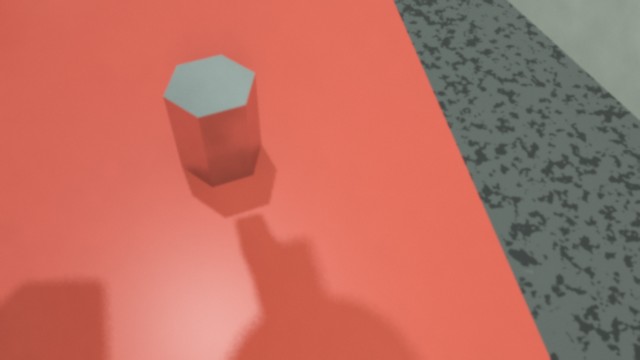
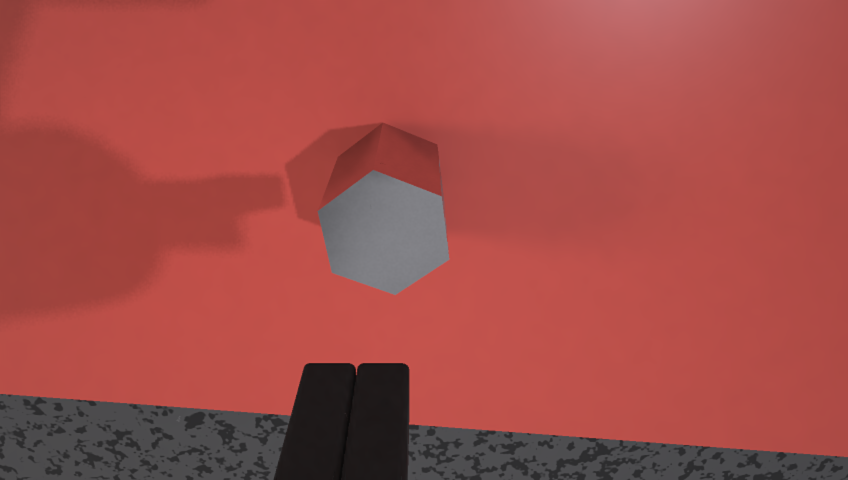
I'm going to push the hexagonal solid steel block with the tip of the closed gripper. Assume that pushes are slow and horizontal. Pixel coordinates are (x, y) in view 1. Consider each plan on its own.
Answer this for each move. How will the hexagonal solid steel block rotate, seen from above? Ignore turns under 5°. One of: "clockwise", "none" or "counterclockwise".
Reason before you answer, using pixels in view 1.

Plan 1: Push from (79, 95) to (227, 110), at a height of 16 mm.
Center of mass: (216, 122)
Looking along the push, its line passes 12 mm left of the center of mass.
Pushing on the left turns it clockwise.
Answer: clockwise

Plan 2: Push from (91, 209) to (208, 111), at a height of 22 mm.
Center of mass: (216, 122)
Looking along the push, its line passes 6 mm left of the center of mass.
Pushing on the left turns it clockwise.
Answer: clockwise

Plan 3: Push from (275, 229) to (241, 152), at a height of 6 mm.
Center of mass: (216, 122)
Looking along the push, its line passes 7 mm right of the center of mass.
Pushing on the right turns it counterclockwise.
Answer: counterclockwise

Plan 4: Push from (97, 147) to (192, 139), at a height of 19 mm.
Center of mass: (216, 122)
Looking along the push, its line passes 7 mm right of the center of mass.
Pushing on the right turns it counterclockwise.
Answer: counterclockwise

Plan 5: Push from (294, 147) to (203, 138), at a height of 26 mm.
Center of mass: (216, 122)
Looking along the push, its line passes 15 mm left of the center of mass.
Pushing on the left turns it clockwise.
Answer: clockwise

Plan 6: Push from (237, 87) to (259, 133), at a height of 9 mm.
Center of mass: (216, 122)
Looking along the push, its line passes 17 mm left of the center of mass.
Pushing on the left turns it clockwise.
Answer: clockwise

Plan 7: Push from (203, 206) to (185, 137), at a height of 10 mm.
Center of mass: (216, 122)
Looking along the push, its line passes 14 mm left of the center of mass.
Pushing on the left turns it clockwise.
Answer: clockwise

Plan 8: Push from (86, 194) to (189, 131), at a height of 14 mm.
Center of mass: (216, 122)
Looking along the push, its line passes 9 mm left of the center of mass.
Pushing on the left turns it clockwise.
Answer: clockwise
